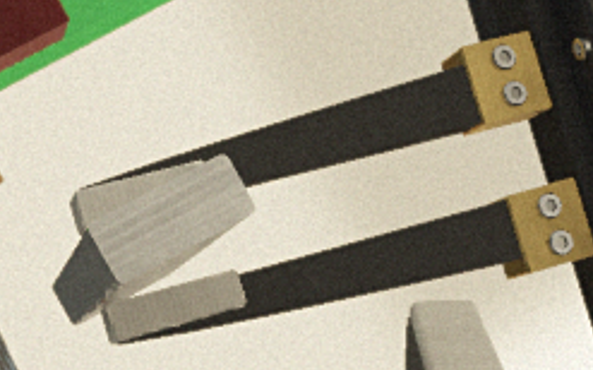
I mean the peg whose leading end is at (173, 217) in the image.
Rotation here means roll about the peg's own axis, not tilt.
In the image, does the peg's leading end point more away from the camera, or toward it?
toward
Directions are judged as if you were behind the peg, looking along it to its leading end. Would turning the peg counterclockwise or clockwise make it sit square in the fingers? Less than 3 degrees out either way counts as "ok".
counterclockwise
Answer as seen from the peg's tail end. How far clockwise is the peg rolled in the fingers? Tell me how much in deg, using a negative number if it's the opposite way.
+13
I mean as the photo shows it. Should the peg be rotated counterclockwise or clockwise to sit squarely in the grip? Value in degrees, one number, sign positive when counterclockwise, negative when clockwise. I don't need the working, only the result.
-13
